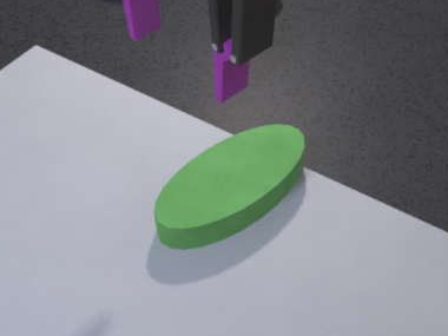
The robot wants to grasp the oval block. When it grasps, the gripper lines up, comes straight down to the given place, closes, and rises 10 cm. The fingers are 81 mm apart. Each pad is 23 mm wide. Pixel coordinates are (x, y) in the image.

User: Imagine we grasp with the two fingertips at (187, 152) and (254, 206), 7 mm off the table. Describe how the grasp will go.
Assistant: A finger hits the oval block on the way in.
